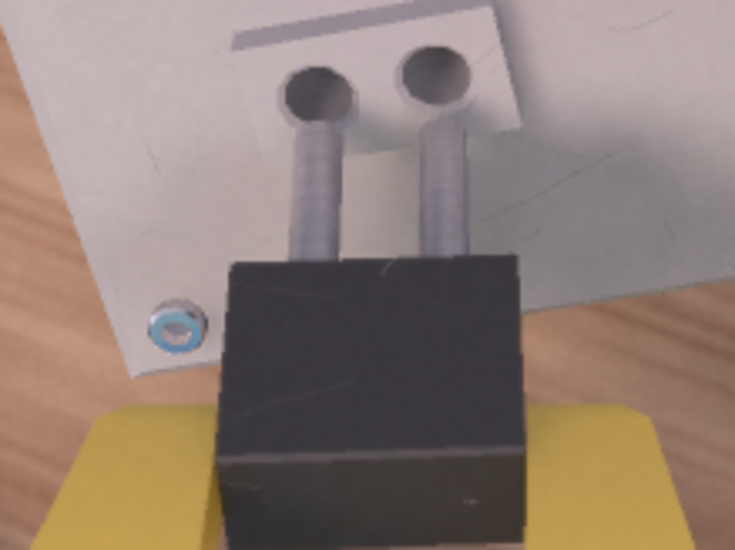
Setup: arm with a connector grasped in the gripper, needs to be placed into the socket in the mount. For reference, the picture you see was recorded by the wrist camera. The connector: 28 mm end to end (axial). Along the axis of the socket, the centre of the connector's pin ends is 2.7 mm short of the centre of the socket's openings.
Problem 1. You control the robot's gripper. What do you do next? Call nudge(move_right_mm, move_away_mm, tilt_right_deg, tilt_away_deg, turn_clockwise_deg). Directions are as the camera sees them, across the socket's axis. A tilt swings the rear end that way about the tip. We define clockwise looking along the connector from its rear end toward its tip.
nudge(-0.7, -1.7, -5, -13, -12)
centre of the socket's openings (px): (377, 90)
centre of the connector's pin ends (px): (380, 135)
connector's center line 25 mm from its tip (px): (374, 458)
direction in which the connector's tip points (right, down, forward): [-0.04, -0.64, 0.77]
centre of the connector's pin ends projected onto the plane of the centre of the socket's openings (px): (384, 113)
